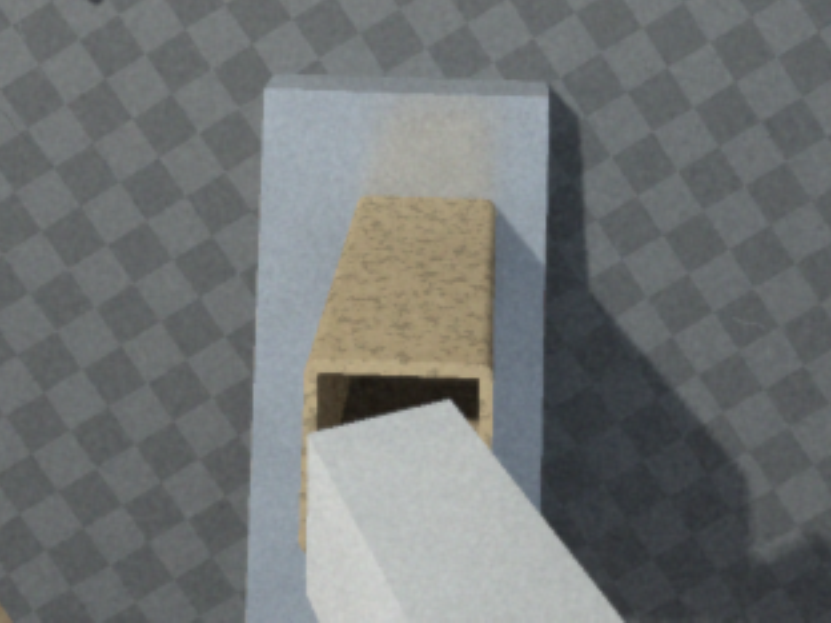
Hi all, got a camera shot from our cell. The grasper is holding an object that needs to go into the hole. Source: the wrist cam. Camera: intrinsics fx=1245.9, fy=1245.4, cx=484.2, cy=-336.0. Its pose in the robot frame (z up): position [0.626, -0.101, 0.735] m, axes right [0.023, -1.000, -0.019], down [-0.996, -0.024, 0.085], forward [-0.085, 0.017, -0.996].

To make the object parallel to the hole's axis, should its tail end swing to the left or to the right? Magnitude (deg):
left, 24.7°
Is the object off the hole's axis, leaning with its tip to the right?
no
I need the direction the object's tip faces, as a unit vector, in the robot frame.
[-0.14, 0.42, -0.90]
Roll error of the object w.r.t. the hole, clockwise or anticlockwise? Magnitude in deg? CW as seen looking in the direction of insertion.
anticlockwise, 1.8°
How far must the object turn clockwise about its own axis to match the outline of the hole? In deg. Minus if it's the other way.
1.8
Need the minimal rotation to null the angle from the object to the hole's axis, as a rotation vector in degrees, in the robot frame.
[-25, 0, 4]
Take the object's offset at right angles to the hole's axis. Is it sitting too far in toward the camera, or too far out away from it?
Too far in toward the camera
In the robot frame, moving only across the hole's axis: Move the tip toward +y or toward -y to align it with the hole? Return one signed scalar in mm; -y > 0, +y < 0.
-0.1
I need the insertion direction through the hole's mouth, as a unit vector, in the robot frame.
[-0.14, 0.00, -0.99]
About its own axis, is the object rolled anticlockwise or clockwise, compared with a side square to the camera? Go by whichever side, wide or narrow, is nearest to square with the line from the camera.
clockwise
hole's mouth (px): (396, 459)
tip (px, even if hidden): (378, 491)
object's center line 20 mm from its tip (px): (442, 599)
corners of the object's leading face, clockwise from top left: (310, 435), (444, 402), (444, 545), (310, 585)
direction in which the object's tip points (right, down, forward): [-0.41, 0.05, 0.91]
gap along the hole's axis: 29.4 mm
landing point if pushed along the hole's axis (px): (399, 366)
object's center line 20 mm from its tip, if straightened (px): (359, 609)
